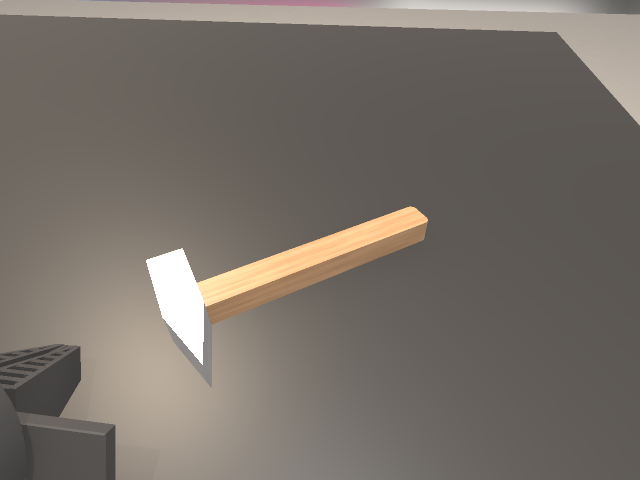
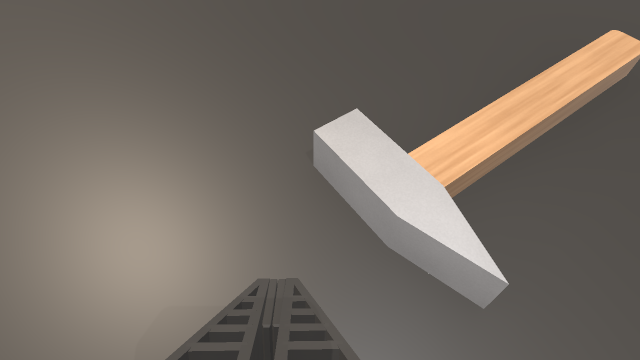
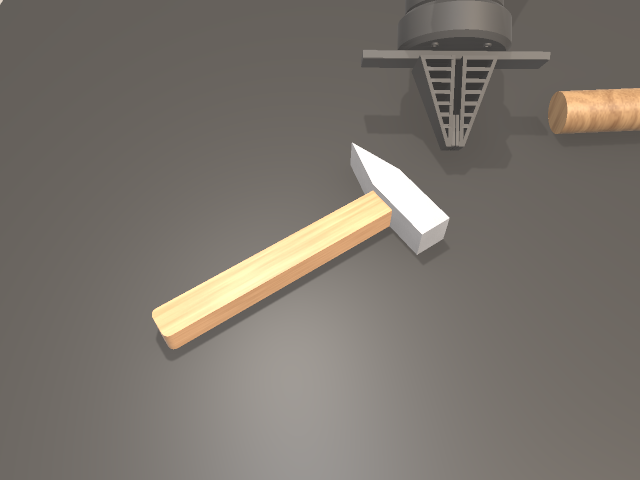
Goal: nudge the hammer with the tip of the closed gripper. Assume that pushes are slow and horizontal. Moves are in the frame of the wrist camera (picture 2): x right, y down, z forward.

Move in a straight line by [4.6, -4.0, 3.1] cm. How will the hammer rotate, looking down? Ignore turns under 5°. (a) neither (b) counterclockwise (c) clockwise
a
